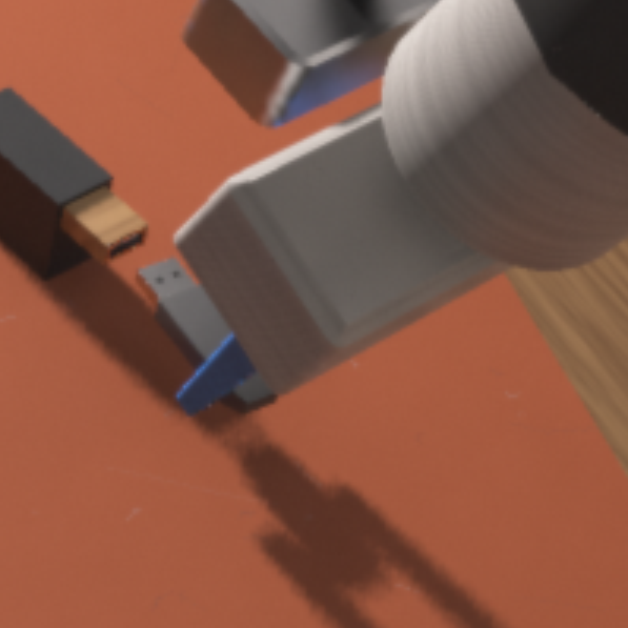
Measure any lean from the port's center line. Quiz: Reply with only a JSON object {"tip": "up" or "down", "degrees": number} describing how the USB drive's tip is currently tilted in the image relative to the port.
{"tip": "up", "degrees": 9}

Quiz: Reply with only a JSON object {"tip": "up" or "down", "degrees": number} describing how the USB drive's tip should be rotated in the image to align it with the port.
{"tip": "down", "degrees": 9}

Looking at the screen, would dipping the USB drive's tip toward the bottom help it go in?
Yes
